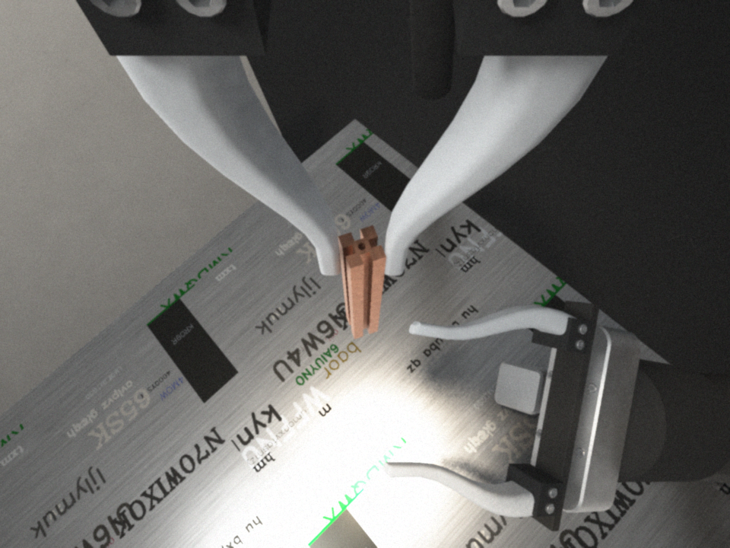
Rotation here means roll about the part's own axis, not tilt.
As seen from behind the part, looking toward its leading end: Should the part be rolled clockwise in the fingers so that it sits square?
yes

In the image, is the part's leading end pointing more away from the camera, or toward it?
away

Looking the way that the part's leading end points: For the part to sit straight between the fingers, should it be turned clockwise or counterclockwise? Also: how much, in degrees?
clockwise, 20°

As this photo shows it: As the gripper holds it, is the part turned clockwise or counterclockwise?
counterclockwise
